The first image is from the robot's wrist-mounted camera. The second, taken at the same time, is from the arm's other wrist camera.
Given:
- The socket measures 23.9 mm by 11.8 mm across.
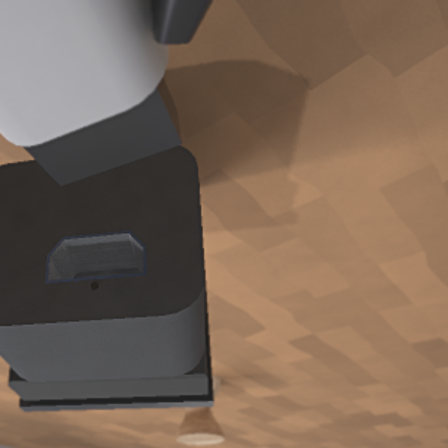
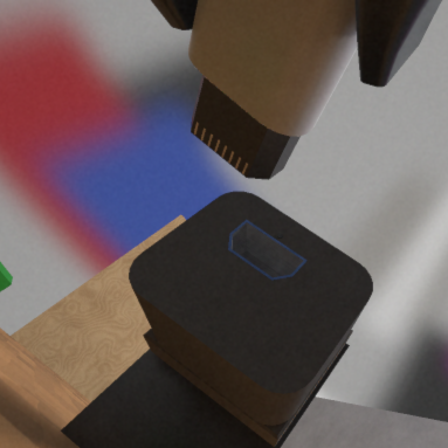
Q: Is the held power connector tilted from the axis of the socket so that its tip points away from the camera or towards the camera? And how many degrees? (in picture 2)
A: towards, 1°
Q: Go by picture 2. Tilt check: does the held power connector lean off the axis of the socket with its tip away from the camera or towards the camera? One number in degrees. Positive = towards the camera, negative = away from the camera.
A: 1
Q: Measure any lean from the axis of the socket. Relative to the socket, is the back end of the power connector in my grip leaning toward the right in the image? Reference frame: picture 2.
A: Yes
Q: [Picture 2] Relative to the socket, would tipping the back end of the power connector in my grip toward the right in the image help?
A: No
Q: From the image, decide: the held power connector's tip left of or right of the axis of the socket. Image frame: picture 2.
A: left
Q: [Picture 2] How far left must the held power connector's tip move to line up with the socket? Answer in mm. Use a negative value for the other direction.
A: -9.2
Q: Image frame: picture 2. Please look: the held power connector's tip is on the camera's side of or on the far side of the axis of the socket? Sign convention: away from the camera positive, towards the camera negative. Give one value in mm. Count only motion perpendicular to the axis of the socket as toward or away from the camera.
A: 5.6
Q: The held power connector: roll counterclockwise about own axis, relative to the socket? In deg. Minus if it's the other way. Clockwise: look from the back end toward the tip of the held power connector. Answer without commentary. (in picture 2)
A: 4
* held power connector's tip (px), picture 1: (115, 139)
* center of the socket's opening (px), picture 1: (95, 256)
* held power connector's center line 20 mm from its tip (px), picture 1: (67, 66)
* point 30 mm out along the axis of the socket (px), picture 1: (67, 173)
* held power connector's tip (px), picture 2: (233, 147)
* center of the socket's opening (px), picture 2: (263, 251)
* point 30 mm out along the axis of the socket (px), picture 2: (269, 183)
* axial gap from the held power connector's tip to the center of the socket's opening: 35.7 mm
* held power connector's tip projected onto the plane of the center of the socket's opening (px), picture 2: (235, 236)
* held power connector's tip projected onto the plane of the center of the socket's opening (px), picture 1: (137, 247)
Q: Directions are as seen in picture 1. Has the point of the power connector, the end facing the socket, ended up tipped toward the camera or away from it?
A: Away from it
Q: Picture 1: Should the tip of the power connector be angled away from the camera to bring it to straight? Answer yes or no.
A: no
